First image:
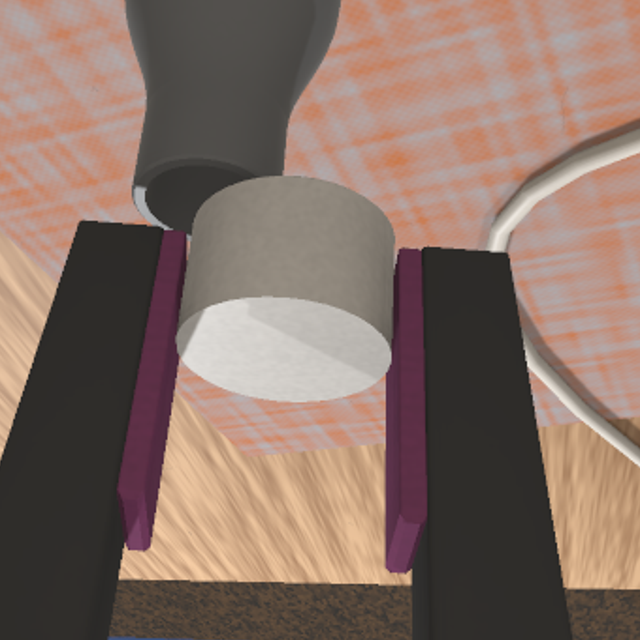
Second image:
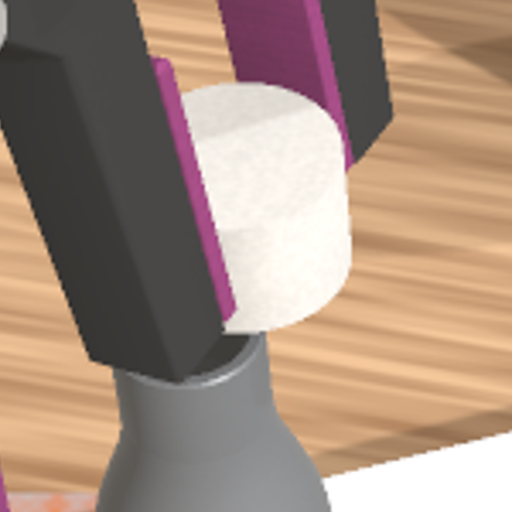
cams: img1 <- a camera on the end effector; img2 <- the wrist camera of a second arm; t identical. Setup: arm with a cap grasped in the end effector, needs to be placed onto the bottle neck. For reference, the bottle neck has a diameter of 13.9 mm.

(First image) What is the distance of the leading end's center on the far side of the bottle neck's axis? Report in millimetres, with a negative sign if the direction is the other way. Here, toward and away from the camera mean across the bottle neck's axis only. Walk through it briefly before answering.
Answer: The first image: leading end at x=293, y=236, bottle neck at x=205, y=203
The second image: leading end at x=247, y=260, bottle neck at x=186, y=330
Let g be the gap along the axis, d the offset away from the first image's camera, and s the offset to the right in the first image
s ≈ 8.4 mm
In the first image it looks 1.9 mm out along the axis: 0.81 g + 0.59 d - 0.03 s = 1.9
In the second image it looks 5.4 mm out along the axis: 0.71 g - 0.45 d + 0.54 s = 5.4
Solving: g = 1.9 mm, d = 1.1 mm
Answer: 1.1

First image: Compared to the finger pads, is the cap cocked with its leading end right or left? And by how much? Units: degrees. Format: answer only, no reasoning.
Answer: Right, 1 deg

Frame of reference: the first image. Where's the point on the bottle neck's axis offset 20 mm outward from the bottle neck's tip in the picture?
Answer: x=180, y=395

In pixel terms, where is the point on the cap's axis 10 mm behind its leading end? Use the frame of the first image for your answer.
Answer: x=285, y=328

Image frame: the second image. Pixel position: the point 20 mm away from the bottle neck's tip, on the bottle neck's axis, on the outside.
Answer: x=162, y=158

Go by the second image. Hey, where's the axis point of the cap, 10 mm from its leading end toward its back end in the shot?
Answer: x=236, y=177

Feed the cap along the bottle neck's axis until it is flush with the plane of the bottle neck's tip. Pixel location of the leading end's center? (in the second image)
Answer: x=248, y=276

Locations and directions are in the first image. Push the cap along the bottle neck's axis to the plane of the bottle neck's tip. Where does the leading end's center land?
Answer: x=294, y=219
